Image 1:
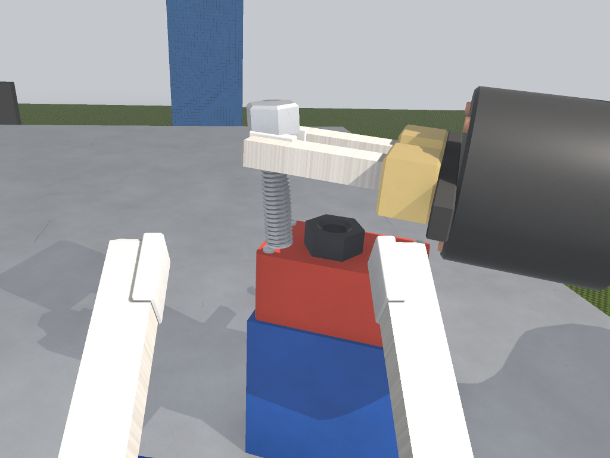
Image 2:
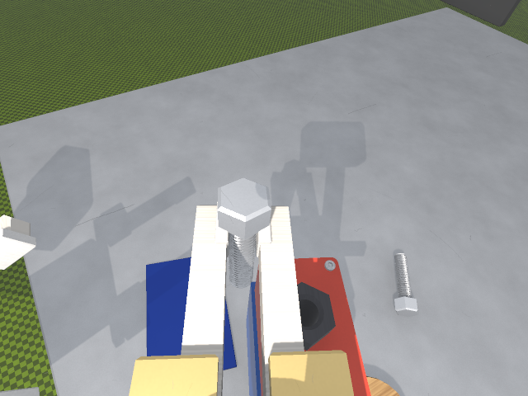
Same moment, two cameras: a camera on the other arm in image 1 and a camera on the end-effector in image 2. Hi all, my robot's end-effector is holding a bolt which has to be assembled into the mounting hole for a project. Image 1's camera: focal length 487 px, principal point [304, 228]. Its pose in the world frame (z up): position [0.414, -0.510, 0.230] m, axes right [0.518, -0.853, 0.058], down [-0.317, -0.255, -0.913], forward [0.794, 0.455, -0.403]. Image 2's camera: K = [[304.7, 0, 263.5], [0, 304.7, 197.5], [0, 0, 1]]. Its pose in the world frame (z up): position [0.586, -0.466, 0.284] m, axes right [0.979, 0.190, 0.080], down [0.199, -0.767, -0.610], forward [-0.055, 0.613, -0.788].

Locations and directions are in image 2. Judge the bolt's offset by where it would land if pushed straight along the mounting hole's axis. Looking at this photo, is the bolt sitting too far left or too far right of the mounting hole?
It's sitting too far left.

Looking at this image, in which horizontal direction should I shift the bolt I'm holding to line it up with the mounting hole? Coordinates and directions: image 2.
To the right.

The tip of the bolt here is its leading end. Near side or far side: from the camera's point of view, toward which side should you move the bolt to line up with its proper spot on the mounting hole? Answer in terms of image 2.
Near side

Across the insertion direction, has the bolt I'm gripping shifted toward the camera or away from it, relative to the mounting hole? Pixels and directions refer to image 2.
It has shifted away from the camera.

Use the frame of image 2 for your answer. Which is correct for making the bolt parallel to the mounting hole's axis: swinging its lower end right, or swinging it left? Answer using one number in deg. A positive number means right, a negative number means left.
-2

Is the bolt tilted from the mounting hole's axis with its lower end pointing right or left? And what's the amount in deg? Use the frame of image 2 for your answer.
2 degrees right

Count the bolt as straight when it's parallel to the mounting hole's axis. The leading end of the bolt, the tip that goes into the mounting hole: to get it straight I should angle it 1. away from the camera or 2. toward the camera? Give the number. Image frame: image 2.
1
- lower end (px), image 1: [279, 243]
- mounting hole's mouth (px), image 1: [334, 225]
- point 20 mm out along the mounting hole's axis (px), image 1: [338, 186]
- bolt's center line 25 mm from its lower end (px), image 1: [276, 188]
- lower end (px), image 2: [240, 277]
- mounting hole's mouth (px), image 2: [306, 311]
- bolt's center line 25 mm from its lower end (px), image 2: [242, 249]
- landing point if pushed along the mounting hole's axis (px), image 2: [240, 278]
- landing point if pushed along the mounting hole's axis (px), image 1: [279, 245]
